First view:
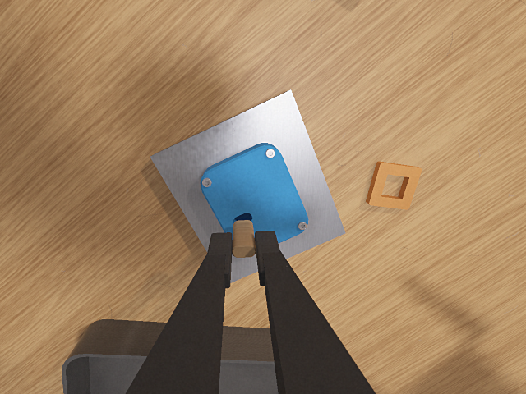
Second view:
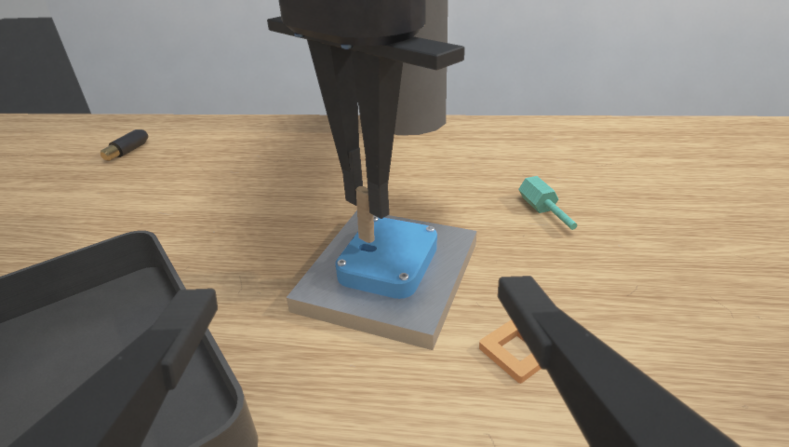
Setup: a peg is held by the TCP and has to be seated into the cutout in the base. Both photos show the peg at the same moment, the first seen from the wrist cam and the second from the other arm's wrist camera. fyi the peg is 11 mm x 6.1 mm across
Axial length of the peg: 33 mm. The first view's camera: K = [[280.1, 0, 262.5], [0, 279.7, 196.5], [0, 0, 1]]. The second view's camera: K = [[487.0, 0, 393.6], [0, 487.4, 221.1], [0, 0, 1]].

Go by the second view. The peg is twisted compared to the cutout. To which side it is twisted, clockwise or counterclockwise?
Clockwise
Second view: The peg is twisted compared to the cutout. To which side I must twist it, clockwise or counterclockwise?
Counterclockwise
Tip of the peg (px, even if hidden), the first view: (243, 225)
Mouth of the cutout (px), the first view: (242, 219)
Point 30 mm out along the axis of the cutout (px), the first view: (243, 244)
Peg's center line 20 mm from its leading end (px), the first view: (243, 239)
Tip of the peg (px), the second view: (366, 238)
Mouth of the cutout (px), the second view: (367, 247)
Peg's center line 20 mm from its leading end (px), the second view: (365, 209)
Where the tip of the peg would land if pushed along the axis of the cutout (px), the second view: (367, 247)
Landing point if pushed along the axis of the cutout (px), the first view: (242, 220)
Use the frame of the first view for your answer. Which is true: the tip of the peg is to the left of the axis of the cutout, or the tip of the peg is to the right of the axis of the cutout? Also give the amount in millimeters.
Right, 0.1 mm
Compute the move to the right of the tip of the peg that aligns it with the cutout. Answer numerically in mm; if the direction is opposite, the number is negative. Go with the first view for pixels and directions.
-0.1
